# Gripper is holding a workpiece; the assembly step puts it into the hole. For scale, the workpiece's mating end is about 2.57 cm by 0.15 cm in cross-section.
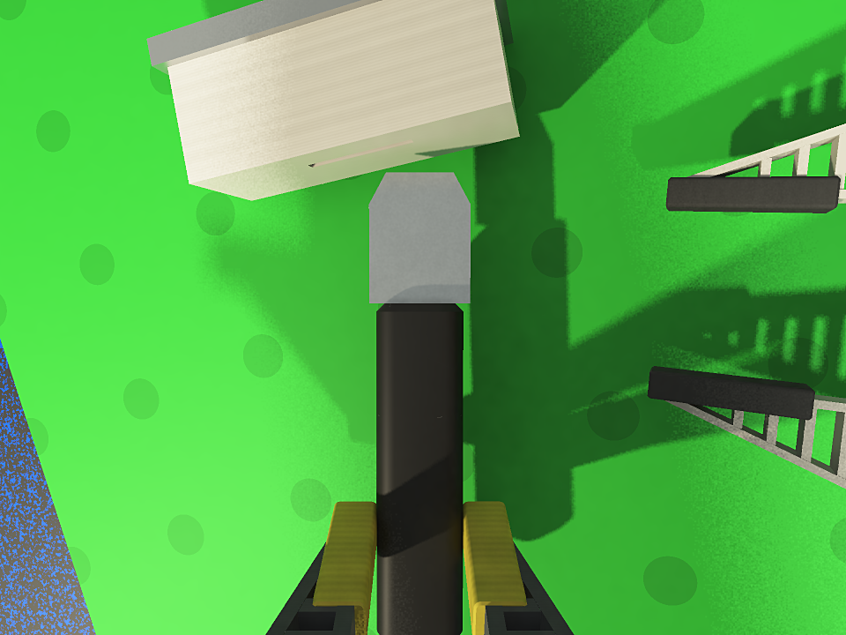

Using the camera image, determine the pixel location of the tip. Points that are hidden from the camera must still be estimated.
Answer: (419, 172)
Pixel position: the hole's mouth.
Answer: (360, 153)
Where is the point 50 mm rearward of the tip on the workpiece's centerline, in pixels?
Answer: (419, 369)
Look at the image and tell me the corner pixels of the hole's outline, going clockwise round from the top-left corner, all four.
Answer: (307, 165), (410, 139), (413, 142), (312, 167)
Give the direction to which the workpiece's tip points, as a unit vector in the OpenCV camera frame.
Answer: [0.00, -1.00, -0.02]
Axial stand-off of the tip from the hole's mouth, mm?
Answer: 6.3 mm
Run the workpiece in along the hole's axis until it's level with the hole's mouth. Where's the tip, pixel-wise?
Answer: (415, 148)
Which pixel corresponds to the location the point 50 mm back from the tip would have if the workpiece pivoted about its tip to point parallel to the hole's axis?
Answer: (454, 366)
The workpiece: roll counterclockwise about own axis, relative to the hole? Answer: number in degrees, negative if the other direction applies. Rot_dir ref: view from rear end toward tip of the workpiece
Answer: -13.3
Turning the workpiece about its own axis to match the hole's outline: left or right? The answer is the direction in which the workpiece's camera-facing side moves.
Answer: Left
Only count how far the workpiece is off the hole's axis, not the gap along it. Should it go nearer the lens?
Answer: Yes
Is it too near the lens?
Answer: No
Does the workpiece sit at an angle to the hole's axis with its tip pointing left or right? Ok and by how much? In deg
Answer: Right, 10.1°
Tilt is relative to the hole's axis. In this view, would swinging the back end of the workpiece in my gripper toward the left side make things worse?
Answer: Yes
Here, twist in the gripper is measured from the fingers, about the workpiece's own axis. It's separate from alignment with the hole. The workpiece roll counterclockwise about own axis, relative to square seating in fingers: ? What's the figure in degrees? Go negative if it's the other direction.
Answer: 0.0
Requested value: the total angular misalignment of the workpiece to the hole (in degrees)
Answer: 10.1°
